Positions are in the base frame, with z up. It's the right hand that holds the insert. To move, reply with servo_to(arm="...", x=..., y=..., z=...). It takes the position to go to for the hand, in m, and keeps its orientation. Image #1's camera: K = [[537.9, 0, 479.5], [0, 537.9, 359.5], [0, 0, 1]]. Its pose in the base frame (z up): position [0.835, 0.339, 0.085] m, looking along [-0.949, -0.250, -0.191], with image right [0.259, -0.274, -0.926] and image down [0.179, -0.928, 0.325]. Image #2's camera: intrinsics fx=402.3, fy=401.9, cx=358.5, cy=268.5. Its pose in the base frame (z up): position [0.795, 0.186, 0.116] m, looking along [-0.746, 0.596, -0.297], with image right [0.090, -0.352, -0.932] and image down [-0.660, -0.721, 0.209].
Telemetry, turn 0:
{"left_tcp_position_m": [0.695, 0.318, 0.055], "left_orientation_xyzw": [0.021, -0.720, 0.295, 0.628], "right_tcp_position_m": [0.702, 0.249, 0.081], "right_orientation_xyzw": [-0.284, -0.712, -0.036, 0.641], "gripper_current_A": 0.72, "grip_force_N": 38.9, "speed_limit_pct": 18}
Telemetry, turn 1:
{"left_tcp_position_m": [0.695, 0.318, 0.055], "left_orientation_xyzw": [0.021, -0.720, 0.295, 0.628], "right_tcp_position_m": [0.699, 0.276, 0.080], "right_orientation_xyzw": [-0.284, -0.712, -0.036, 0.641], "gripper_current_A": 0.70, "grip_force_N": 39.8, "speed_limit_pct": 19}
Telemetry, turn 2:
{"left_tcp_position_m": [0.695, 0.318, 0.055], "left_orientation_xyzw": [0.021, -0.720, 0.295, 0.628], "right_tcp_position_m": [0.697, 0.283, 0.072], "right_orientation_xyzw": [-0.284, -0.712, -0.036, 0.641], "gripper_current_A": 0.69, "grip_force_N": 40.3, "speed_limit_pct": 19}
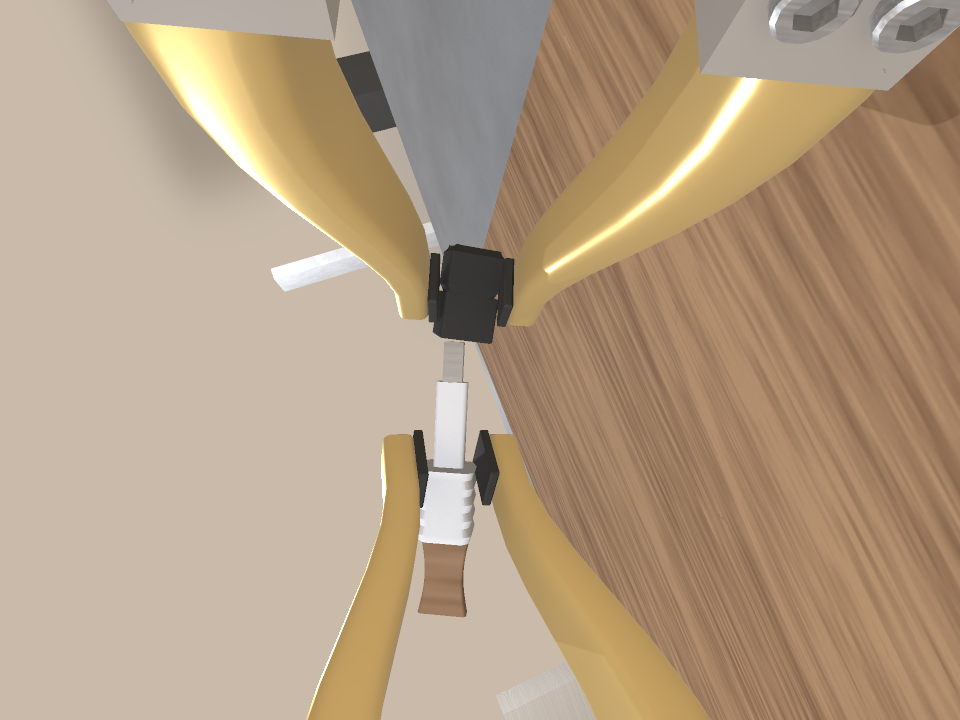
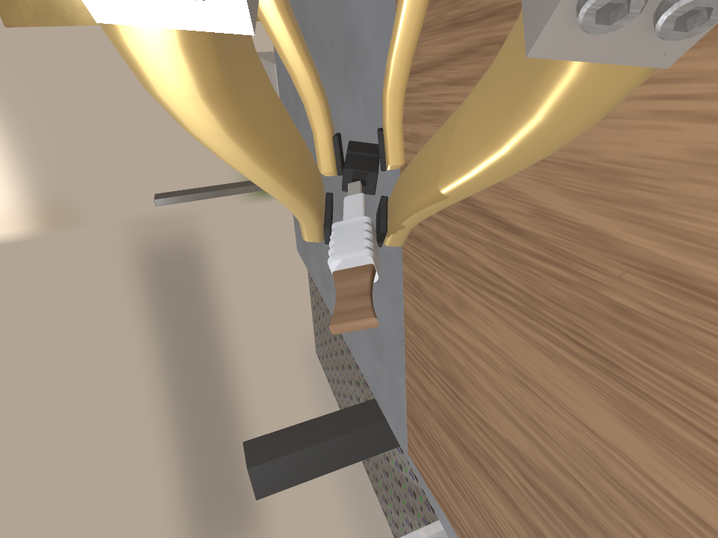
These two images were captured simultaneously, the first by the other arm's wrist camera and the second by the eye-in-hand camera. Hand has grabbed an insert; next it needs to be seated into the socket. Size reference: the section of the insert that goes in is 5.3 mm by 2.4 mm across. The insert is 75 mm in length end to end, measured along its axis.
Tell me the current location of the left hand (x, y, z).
[0.695, 0.318, 0.055]
